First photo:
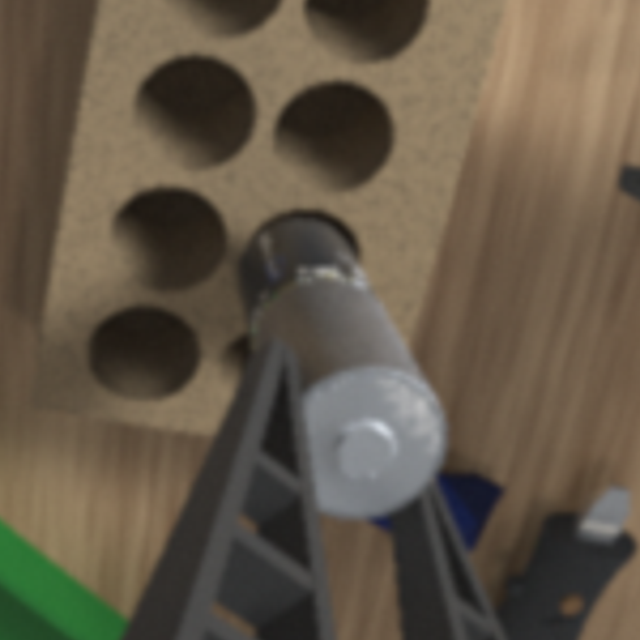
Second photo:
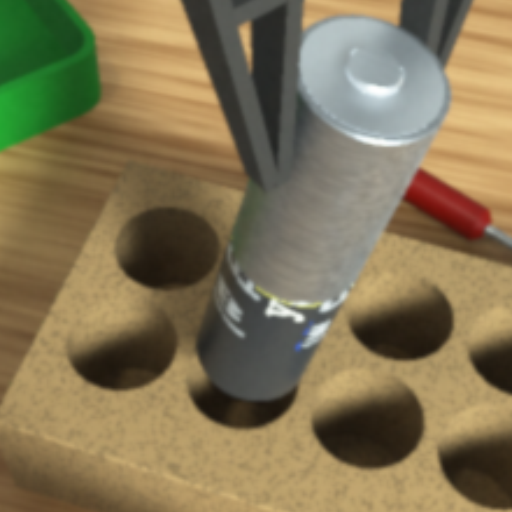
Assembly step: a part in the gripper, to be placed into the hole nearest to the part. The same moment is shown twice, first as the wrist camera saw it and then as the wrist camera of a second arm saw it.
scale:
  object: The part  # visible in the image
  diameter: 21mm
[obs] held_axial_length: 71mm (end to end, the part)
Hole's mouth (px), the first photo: (302, 261)
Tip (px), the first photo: (295, 275)
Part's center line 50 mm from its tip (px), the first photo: (339, 385)
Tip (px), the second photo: (251, 350)
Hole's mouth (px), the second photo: (242, 379)
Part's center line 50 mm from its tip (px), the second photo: (327, 177)
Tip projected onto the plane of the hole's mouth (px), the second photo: (250, 371)
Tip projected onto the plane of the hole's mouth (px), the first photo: (292, 256)
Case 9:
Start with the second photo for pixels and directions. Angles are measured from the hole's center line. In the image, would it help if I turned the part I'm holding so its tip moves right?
Yes
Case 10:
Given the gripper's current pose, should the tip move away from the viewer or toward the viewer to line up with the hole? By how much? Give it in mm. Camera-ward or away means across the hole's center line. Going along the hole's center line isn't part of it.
Toward, 1.8 mm
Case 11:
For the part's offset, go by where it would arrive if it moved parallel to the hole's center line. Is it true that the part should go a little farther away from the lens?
No
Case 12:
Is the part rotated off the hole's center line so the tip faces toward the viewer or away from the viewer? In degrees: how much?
Away, 2.3 degrees
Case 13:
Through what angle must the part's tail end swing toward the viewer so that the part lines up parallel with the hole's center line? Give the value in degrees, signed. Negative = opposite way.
-2.3
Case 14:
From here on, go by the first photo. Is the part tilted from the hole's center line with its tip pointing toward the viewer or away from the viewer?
Away
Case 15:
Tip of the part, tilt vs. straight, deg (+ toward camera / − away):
-10.2°
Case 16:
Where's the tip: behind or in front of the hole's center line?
In front
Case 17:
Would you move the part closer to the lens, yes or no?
No
